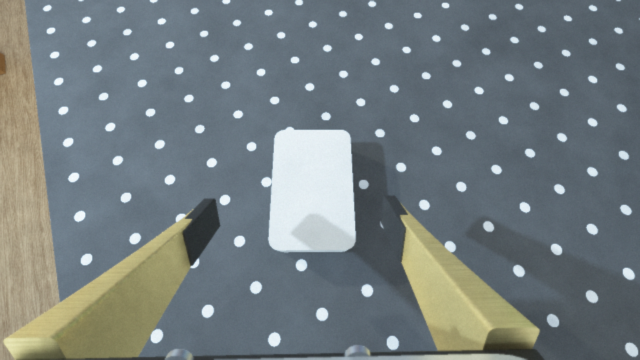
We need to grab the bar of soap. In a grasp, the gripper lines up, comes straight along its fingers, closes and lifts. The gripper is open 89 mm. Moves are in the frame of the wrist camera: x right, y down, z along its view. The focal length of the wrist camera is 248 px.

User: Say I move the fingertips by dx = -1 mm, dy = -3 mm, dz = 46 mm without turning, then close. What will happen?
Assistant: It's held firmly, and lifts cleanly.

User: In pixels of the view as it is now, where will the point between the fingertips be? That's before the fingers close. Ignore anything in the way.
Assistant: (303, 198)

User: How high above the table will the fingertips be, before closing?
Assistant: 25 mm
